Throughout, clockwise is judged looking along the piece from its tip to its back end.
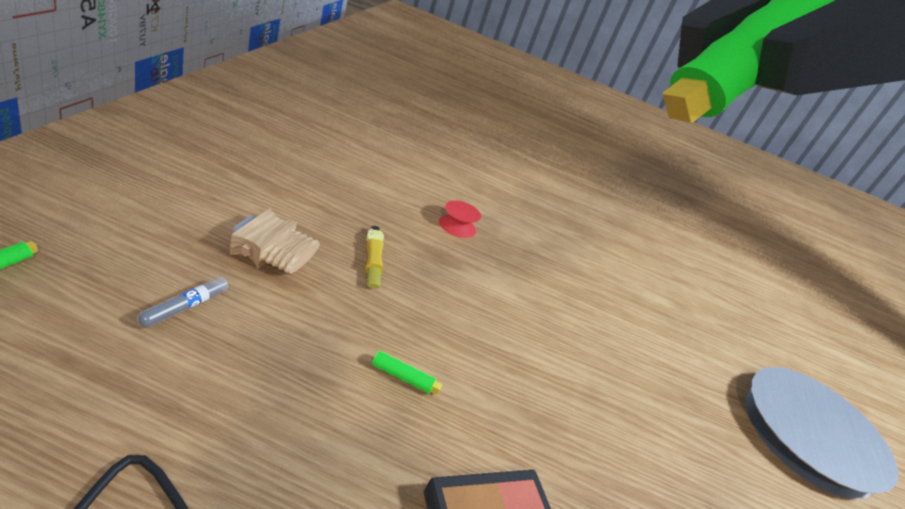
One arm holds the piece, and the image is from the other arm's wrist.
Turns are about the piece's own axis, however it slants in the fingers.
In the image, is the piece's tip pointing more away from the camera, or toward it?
Toward
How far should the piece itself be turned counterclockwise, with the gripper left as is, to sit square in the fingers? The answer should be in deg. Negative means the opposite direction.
-6.5
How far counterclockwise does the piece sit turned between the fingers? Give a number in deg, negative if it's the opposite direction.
6.5
